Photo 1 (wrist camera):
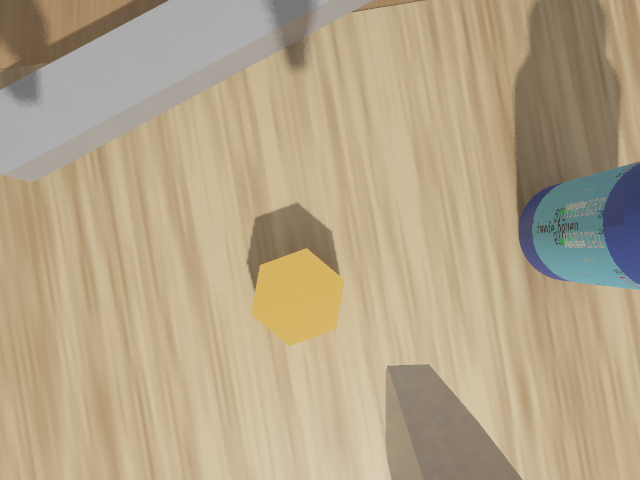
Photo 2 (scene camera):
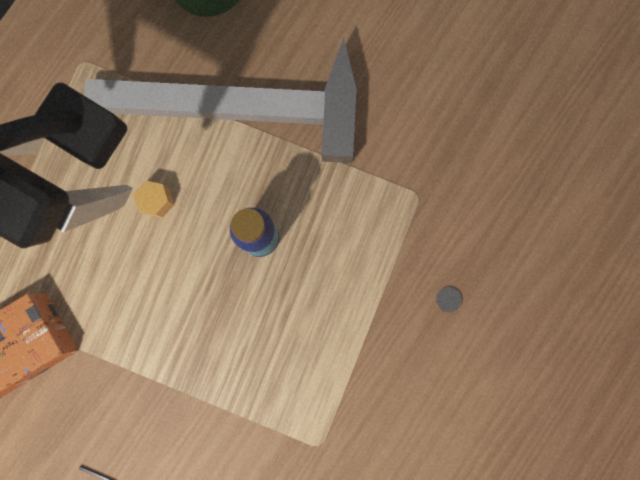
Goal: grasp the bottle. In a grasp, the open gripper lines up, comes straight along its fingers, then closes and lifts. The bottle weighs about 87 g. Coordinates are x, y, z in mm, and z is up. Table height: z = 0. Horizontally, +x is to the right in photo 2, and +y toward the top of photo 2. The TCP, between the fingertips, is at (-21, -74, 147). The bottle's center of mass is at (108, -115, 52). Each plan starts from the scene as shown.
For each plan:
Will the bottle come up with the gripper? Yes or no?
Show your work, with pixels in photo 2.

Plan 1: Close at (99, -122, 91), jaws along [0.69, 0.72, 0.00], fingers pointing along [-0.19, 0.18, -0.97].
Open fingertips: (210, 268) and (271, 204)
Their height above the table: 91 mm
Way in: clear.
The fingers overlap it by 27 mm from their tips.
Width at the pads: 33 mm
Once gripped, the pads press on it about 15° from head-on.
Weight: about 87 g
Center of mass: (254, 232)
The pads can hold that.
Answer: Yes

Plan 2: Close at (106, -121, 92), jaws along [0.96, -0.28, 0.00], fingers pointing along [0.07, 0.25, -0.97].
Open fingertips: (206, 221) and (290, 246)
Their height above the table: 92 mm
Way in: clear.
The fingers overlap it by 24 mm from their tips.
Width at the pads: 28 mm
Once gripped, the pads press on it about 20° from head-on.
Weight: about 87 g
Center of mass: (254, 232)
The pads can hold that.
Answer: Yes

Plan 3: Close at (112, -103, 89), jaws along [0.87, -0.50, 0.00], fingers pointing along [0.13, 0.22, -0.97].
Open fingertips: (218, 193) and (293, 236)
Their height above the table: 89 mm
Way in: clear.
The fingers overlap it by 29 mm from their tips.
Width at the pads: 31 mm
Once gripped, the pads press on it about 30° from head-on.
Weight: about 87 g
Center of mass: (254, 232)
The pads can hold that.
Answer: Yes

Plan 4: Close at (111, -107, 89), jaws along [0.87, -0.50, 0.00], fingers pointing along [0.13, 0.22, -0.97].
Open fingertips: (217, 197) and (292, 240)
Their height above the table: 89 mm
Way in: clear.
The fingers overlap it by 29 mm from their tips.
Width at the pads: 33 mm
Once gripped, the pads press on it about 25° from head-on.
Weight: about 87 g
Center of mass: (254, 232)
The pads can hold that.
Answer: Yes

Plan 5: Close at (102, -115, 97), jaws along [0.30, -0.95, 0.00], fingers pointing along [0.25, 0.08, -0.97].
Open fingertips: (230, 185) and (256, 269)
Their height above the table: 97 mm
Way in: clear.
The fingers overlap it by 20 mm from their tips.
Width at the pads: 27 mm
Once gripped, the pads press on it head-on.
Weight: about 87 g
Center of mass: (254, 232)
The pads can hold that.
Answer: Yes

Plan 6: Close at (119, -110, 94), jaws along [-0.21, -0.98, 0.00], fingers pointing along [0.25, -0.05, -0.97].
Open fingertips: (253, 265) and (272, 179)
Their height above the table: 94 mm
Way in: clear.
The fingers overlap it by 24 mm from their tips.
Width at the pads: 30 mm
Once gripped, the pads press on it about 25° from head-on.
Weight: about 87 g
Center of mass: (254, 232)
The pads can hold that.
Answer: Yes
